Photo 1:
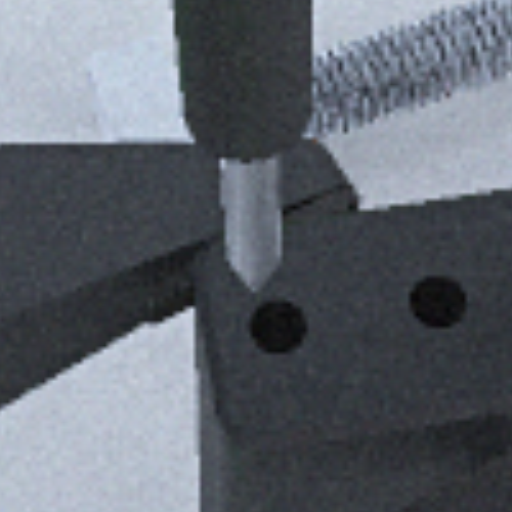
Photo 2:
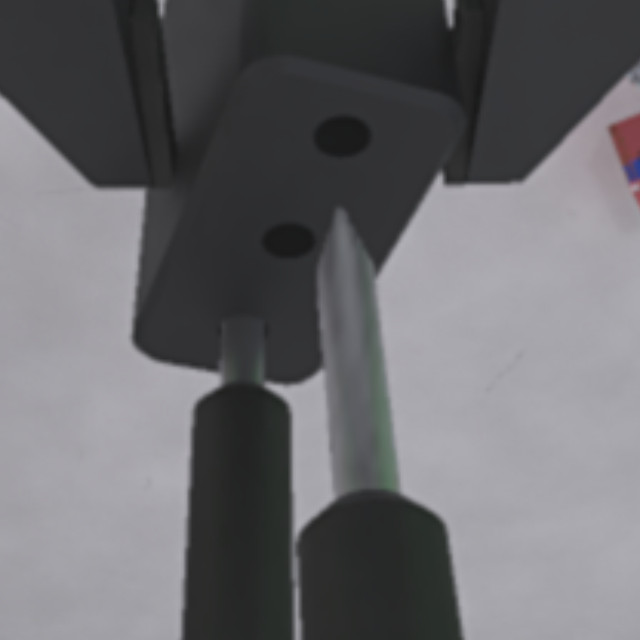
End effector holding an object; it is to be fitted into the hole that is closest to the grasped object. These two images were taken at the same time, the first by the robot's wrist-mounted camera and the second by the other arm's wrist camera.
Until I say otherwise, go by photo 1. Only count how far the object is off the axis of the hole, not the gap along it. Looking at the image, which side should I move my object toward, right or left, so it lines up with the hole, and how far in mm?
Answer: Right, 2.1 mm

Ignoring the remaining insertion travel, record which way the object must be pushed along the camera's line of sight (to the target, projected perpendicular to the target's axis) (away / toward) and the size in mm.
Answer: Away, 2.3 mm

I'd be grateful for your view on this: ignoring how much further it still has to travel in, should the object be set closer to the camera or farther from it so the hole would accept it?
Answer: farther

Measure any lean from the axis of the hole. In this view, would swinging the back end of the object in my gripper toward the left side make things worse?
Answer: Yes
